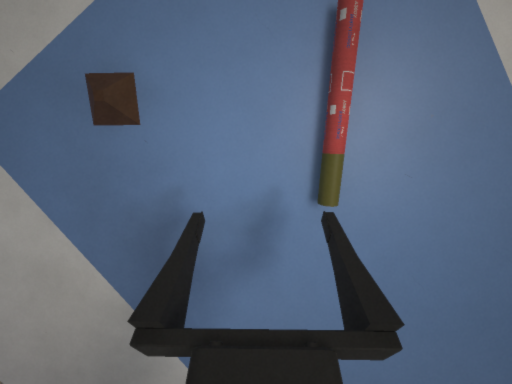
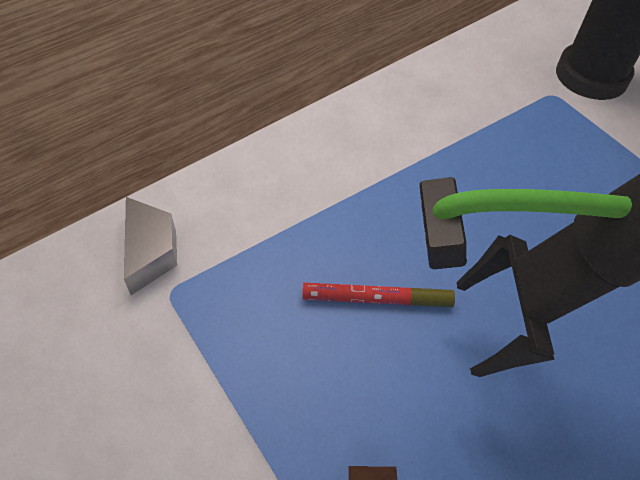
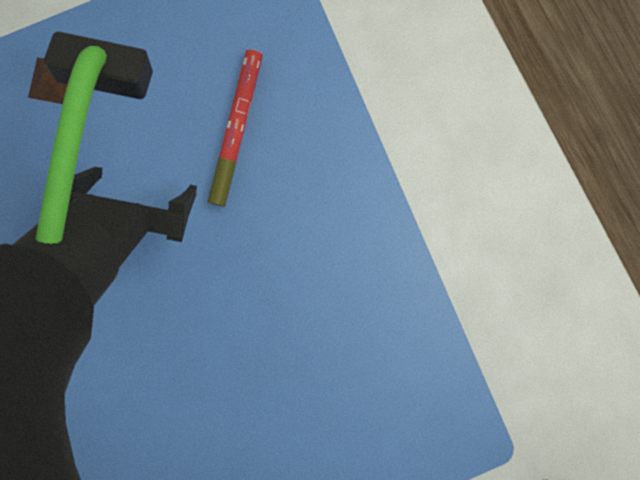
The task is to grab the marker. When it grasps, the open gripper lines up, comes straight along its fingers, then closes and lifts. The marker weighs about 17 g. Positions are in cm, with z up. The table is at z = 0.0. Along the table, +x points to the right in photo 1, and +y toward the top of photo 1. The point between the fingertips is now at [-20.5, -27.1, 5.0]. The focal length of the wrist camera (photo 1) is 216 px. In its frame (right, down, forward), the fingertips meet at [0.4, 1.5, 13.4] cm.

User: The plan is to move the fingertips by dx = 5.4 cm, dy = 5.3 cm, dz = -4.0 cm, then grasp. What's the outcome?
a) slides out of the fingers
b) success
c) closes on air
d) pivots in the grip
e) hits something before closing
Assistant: b
